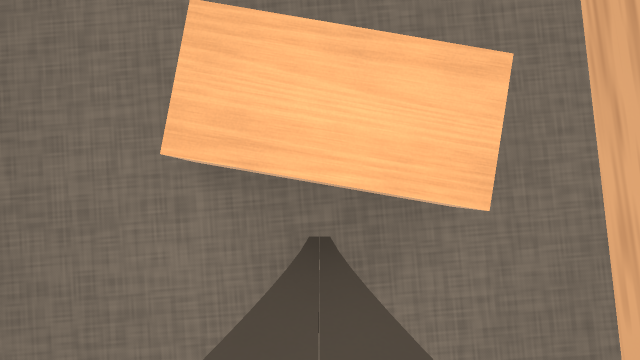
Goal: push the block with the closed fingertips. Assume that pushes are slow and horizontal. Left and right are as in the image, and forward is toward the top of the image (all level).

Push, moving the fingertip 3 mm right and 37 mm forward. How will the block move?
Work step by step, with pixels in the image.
The push goes from [319, 252] to [329, 146].
In the image, it goes mostly up.
The center of mass is at [335, 114]. Projected to the push's height, it's at [334, 118].
The push's line passes through the center of mass.
Pushing up, through the center of mass, slides it with almost no turn.
Answer: It slides along with almost no turn.

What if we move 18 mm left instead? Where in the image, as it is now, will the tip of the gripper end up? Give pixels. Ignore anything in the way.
[269, 252]

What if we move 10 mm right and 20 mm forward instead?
[348, 193]
